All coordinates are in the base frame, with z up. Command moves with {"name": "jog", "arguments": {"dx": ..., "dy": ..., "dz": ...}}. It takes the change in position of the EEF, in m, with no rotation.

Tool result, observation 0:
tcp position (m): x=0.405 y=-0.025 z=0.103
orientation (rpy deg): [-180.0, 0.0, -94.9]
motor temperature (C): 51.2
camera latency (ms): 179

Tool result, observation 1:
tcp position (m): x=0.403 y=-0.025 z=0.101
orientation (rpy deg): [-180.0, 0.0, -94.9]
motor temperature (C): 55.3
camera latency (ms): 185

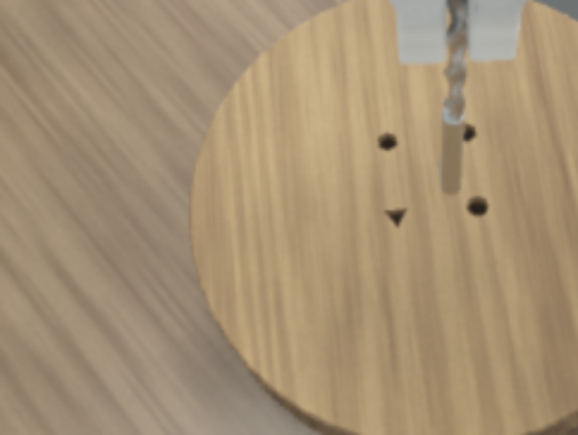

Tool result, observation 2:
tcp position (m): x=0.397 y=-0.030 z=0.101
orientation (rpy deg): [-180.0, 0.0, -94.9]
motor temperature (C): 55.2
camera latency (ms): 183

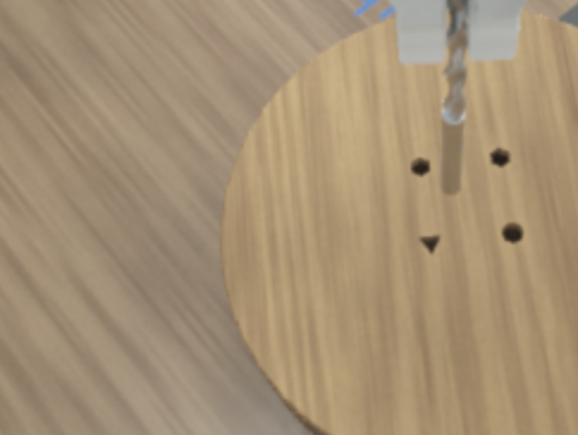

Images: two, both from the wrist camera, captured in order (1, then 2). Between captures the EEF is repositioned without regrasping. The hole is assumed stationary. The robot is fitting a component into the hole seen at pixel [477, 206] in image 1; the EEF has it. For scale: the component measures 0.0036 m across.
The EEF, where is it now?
x=0.397 y=-0.030 z=0.101
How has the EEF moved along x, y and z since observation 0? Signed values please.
x=-0.008 y=-0.005 z=-0.002
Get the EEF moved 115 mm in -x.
{"name": "jog", "arguments": {"dx": -0.115, "dy": 0.000, "dz": 0.000}}
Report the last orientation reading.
[-180.0, 0.0, -94.9]
